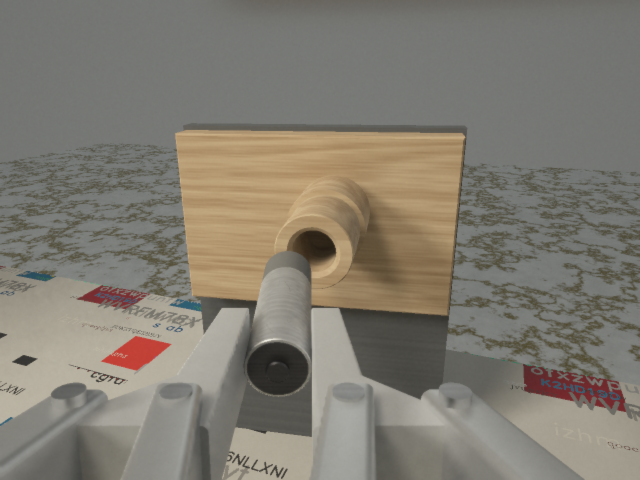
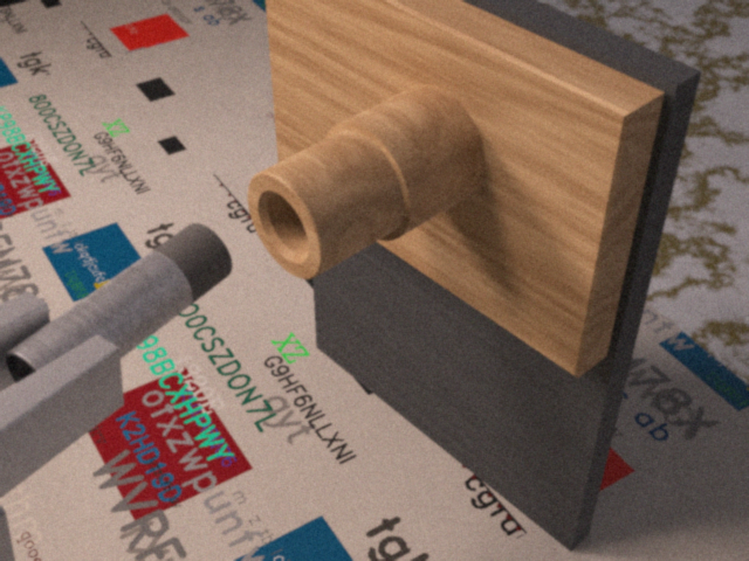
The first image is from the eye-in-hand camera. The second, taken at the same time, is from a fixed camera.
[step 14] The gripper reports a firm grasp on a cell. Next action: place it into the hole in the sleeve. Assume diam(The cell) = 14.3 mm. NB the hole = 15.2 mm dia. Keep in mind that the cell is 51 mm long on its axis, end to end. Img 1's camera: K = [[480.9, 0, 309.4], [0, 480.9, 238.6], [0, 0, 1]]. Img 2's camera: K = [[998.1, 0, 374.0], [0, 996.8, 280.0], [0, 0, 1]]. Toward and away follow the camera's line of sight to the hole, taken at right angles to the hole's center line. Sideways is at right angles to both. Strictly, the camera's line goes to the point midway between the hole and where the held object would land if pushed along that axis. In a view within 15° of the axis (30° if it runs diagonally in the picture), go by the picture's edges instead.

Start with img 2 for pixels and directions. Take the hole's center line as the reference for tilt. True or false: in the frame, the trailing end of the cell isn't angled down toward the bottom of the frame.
False

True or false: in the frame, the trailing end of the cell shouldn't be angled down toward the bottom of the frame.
True

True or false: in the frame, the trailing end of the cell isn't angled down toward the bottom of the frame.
False

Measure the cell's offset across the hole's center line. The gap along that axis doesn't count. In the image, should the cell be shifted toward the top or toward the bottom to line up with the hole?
Toward the bottom

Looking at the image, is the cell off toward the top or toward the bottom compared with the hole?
It's off toward the top of the image.

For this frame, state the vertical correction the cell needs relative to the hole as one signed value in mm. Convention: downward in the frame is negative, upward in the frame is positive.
-3 mm

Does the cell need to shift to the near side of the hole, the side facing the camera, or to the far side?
near

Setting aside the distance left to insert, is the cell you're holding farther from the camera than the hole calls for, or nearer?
Farther

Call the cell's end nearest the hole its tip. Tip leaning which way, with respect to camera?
Away from the camera.

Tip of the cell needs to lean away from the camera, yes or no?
No
